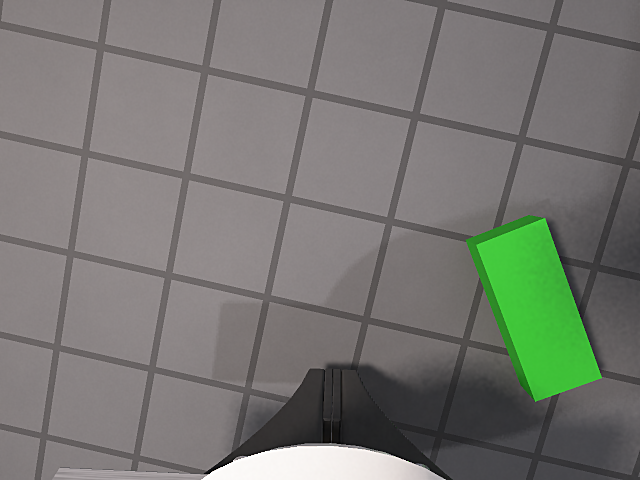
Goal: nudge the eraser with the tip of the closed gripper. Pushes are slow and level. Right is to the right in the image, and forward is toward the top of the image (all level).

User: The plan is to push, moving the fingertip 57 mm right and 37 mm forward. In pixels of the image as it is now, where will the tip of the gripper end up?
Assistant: (528, 262)

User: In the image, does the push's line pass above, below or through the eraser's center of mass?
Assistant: Above it

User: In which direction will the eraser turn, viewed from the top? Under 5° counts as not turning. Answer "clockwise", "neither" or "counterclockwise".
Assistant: clockwise
